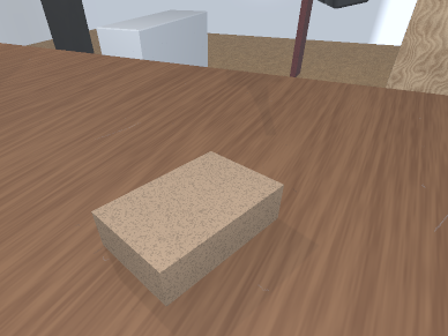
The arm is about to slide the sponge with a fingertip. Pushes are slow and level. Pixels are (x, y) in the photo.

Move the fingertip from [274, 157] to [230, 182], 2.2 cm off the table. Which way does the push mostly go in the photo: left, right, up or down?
left

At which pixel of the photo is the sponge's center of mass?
[192, 215]

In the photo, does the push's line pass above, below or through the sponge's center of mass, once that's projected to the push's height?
Through it

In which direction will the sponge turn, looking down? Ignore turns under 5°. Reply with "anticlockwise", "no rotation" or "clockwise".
no rotation
